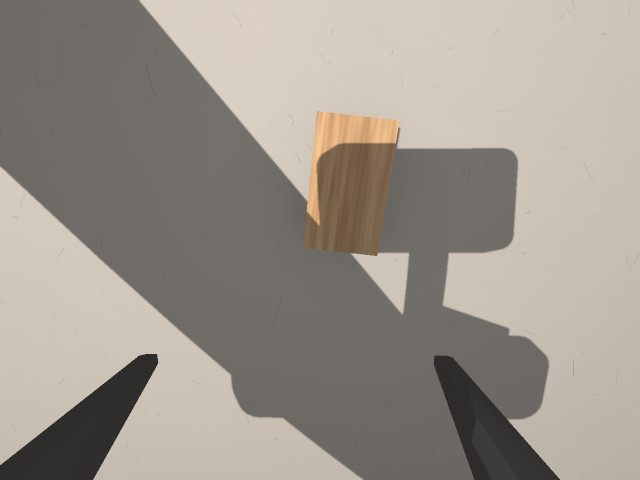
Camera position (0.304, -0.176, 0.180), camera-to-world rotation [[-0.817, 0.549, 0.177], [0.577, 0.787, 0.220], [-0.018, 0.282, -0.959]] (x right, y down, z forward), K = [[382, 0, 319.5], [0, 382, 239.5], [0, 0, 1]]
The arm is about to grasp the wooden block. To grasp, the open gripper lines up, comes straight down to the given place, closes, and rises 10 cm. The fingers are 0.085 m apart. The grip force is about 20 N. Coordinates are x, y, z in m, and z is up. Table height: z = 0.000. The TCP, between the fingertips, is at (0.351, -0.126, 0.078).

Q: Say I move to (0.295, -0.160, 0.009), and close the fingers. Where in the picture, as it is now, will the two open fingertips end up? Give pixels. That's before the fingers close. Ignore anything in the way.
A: (266, 146) and (462, 145)

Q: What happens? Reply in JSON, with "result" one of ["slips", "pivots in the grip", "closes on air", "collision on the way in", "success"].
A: {"result": "success"}
